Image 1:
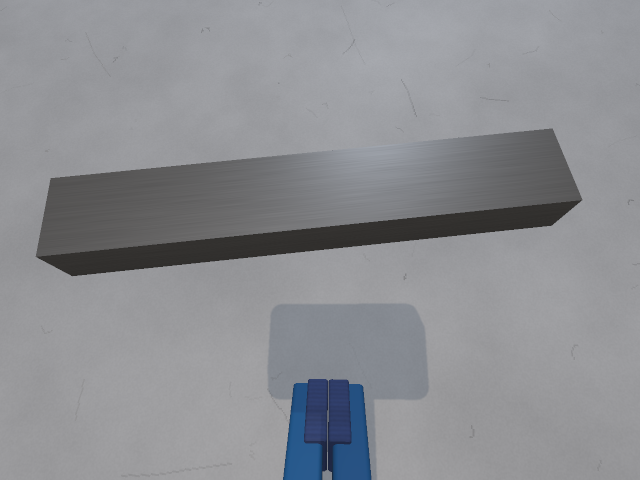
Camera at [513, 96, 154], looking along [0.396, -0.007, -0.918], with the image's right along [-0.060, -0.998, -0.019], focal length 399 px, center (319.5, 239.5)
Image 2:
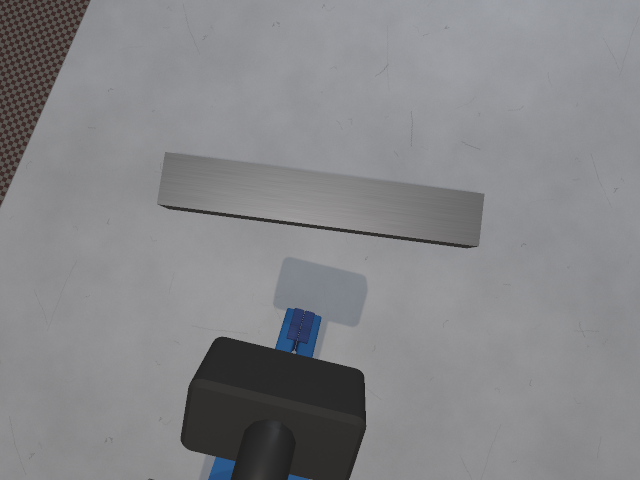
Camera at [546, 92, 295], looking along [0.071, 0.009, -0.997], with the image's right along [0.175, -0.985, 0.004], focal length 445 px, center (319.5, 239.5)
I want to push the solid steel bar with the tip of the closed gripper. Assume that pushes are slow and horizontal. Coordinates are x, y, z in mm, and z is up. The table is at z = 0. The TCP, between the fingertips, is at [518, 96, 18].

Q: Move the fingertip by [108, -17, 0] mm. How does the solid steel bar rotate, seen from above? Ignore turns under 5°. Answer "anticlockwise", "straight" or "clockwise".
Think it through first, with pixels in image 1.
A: The push goes from [328, 393] to [351, 120].
In image 1, it goes mostly up.
The center of mass is at [310, 202]. Projected to the push's height, it's at [309, 194].
The push's line passes right of the center of mass.
Pushing up, right of the center of mass, turns it counterclockwise.
Answer: anticlockwise
